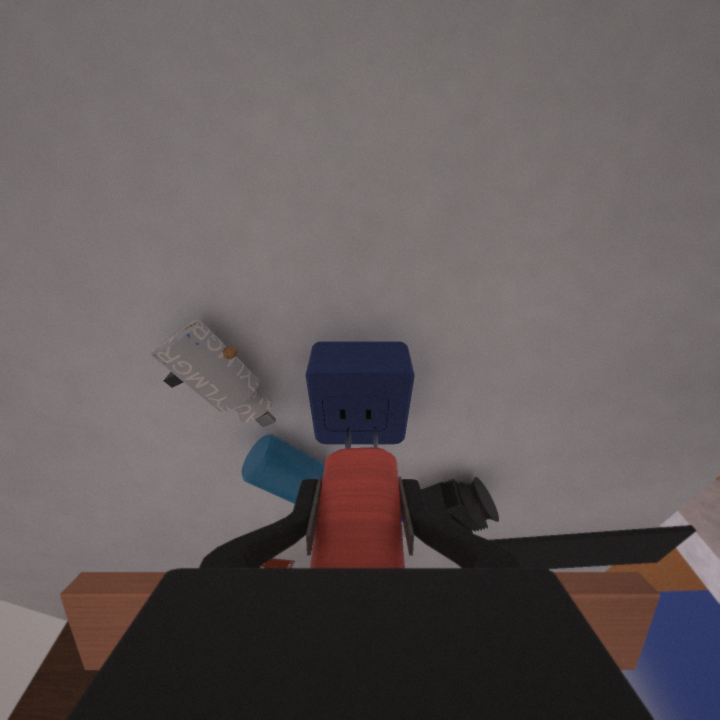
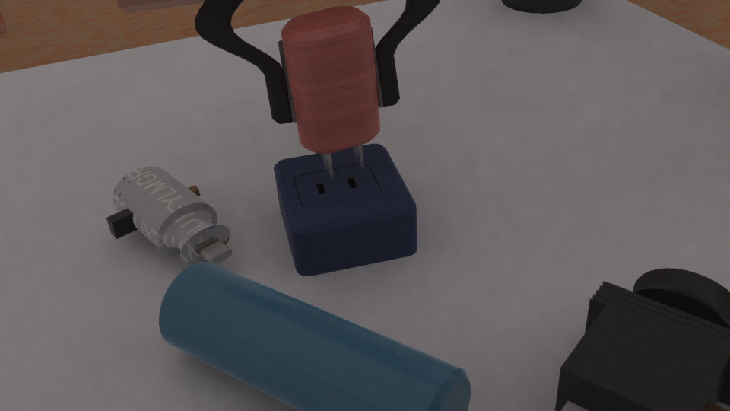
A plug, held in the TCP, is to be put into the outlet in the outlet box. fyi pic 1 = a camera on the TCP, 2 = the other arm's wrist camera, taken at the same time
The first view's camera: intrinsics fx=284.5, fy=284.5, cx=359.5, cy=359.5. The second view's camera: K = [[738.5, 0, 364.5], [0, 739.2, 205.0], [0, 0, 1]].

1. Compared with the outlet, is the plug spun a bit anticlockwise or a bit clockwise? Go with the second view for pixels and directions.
anticlockwise
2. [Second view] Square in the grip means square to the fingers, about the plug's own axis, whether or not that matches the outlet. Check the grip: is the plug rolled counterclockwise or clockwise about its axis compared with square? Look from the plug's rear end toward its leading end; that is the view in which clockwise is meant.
counterclockwise
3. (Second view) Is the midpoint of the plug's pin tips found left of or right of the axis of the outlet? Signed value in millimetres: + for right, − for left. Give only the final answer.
3.7
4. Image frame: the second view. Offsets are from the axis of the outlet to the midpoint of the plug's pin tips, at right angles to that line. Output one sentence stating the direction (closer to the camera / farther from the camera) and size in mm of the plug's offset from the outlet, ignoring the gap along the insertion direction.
The plug is 2.4 mm closer to the camera.
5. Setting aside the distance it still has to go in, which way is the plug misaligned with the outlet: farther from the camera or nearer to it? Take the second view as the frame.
Nearer
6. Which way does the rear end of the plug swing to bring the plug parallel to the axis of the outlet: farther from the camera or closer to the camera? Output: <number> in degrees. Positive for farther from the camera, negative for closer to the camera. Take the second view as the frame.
1
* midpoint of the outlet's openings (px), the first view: (355, 414)
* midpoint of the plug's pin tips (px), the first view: (362, 430)
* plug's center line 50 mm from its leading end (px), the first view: (357, 550)
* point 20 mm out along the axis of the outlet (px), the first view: (355, 449)
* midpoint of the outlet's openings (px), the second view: (336, 185)
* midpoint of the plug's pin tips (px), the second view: (345, 171)
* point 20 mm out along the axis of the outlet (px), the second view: (332, 141)
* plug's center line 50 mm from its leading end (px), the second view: (329, 52)
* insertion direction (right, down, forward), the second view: [0.06, 0.82, 0.57]
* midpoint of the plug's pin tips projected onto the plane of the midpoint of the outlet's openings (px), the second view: (346, 187)
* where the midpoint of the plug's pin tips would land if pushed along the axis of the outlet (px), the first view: (362, 418)
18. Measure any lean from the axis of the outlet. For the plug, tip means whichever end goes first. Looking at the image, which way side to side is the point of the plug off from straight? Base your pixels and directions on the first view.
Right
